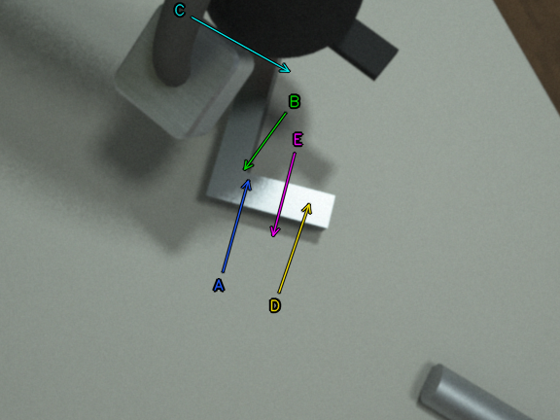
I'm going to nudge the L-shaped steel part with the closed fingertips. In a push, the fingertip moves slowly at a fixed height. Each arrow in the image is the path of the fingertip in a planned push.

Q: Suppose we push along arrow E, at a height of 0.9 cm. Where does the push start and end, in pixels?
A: From (294, 153) to (273, 235)

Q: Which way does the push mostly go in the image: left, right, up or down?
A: down

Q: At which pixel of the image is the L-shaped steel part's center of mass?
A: (259, 145)

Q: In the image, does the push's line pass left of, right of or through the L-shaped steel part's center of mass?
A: Right of it

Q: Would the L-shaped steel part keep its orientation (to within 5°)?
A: No.
